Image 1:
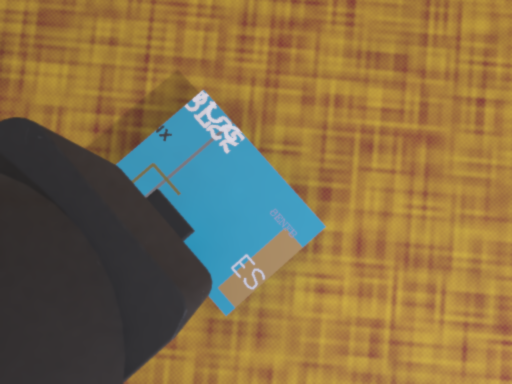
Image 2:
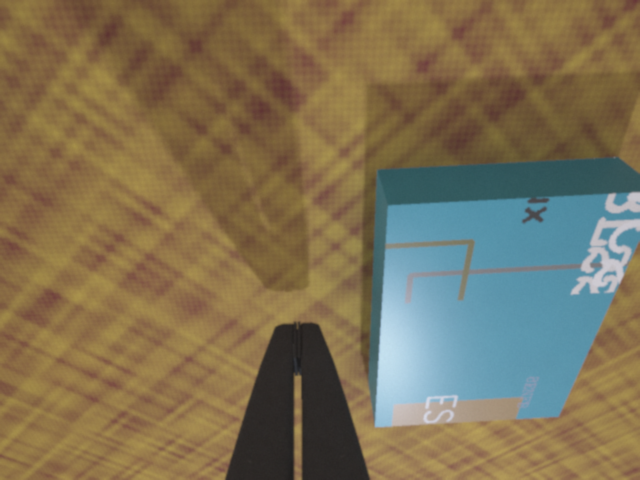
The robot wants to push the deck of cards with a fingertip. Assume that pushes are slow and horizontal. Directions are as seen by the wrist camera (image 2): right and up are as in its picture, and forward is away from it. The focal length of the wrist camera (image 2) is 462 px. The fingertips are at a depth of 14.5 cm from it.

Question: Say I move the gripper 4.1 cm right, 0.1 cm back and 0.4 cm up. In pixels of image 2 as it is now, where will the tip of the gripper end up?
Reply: (428, 317)

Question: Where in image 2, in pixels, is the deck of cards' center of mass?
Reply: (480, 310)

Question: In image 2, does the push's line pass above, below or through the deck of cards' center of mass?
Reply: Through it

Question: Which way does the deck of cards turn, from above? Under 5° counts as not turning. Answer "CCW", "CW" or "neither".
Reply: neither

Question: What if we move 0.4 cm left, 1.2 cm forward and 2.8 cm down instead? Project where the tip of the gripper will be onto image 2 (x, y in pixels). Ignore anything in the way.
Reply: (286, 404)

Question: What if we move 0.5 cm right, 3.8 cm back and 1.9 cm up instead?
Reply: (309, 281)
